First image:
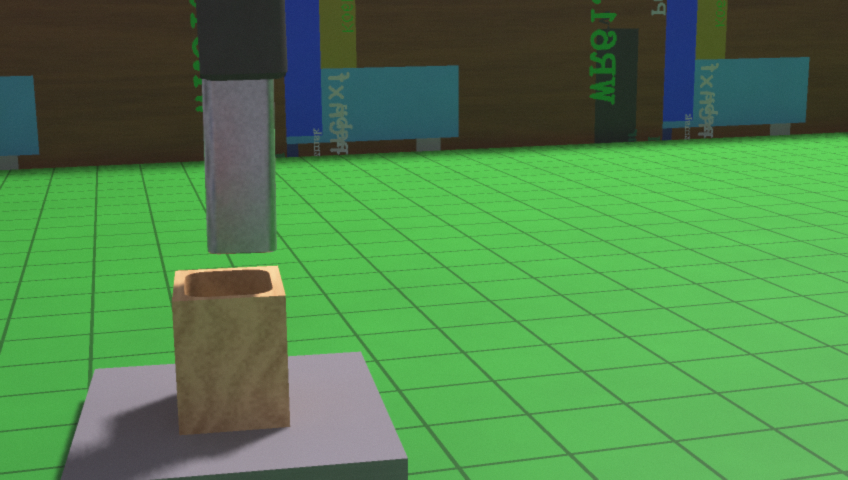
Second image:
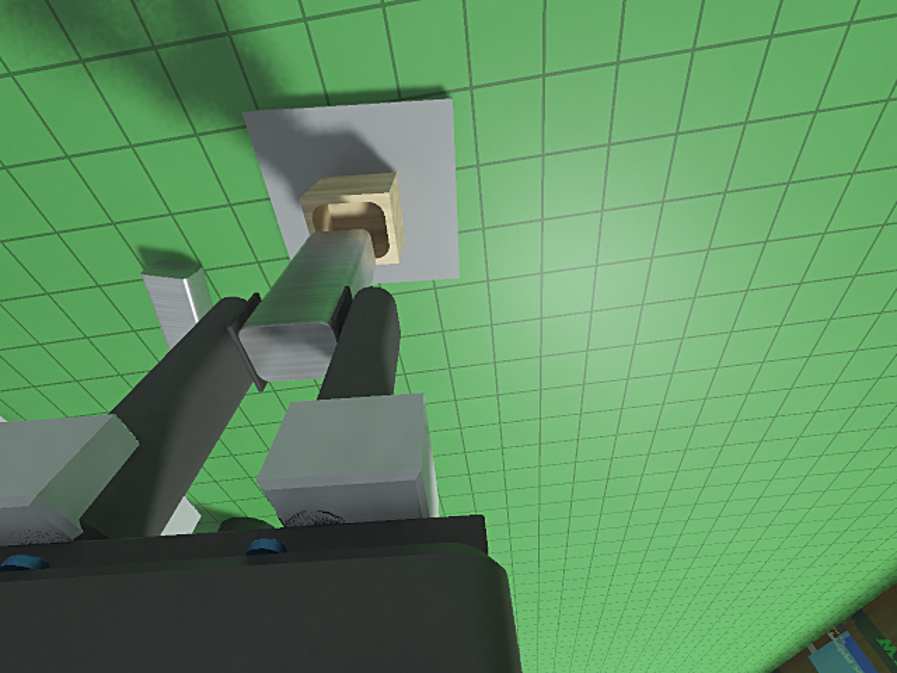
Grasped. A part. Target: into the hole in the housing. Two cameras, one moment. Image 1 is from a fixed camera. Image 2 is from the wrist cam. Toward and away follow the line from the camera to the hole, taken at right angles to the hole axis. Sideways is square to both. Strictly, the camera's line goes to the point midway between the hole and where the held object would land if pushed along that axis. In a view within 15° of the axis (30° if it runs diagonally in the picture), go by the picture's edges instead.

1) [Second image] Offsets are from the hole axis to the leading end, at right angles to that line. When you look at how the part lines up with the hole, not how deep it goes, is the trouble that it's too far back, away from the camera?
Yes
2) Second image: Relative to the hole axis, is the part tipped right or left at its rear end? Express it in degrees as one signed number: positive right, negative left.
0
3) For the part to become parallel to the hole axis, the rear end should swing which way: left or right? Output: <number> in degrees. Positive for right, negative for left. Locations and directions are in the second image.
0
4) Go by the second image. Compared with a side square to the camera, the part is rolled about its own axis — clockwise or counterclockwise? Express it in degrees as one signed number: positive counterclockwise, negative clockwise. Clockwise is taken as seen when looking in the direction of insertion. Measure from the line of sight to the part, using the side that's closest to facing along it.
36
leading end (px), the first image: (241, 244)
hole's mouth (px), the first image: (228, 282)
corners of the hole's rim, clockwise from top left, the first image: (185, 272), (268, 268), (274, 293), (183, 298)
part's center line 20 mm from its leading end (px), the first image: (239, 179)
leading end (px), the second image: (343, 252)
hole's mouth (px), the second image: (351, 232)
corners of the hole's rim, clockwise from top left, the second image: (308, 205), (382, 200), (391, 257), (323, 261)
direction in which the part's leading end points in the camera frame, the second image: [-0.03, -0.60, 0.80]
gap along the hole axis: 12.3 mm
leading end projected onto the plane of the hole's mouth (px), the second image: (348, 242)
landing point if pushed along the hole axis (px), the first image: (242, 283)
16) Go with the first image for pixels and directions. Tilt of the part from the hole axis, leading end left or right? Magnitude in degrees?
1 deg left
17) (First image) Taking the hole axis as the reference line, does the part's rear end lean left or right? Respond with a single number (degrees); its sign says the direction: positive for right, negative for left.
1
